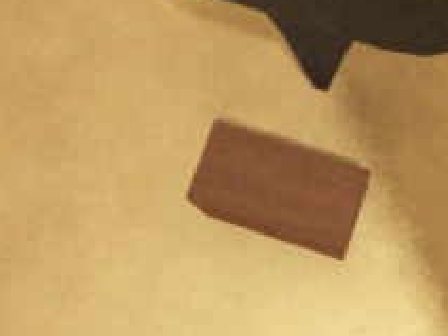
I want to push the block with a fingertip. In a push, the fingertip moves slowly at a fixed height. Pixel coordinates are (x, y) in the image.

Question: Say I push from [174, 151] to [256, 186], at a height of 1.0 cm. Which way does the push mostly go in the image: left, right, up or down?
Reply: right

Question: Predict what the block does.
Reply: It slides along with almost no turn.
